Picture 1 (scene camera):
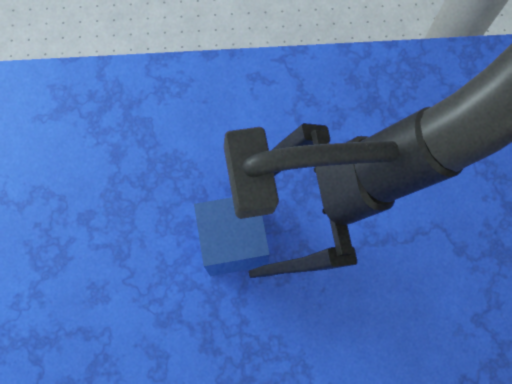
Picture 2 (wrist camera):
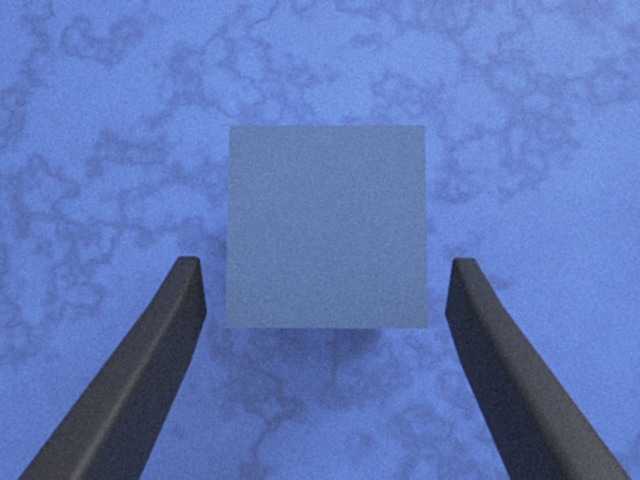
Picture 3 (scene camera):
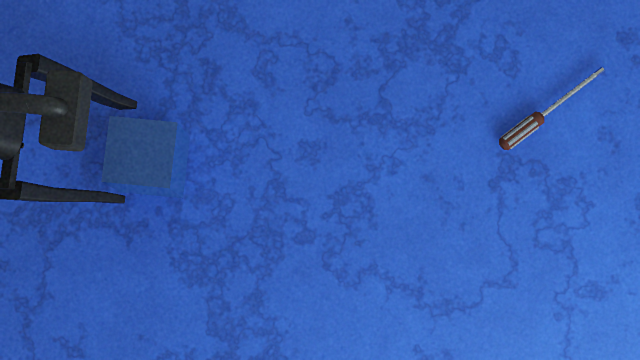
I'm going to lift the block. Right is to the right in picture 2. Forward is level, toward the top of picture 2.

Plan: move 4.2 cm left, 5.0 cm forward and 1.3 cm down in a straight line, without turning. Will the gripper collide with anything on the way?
Yes
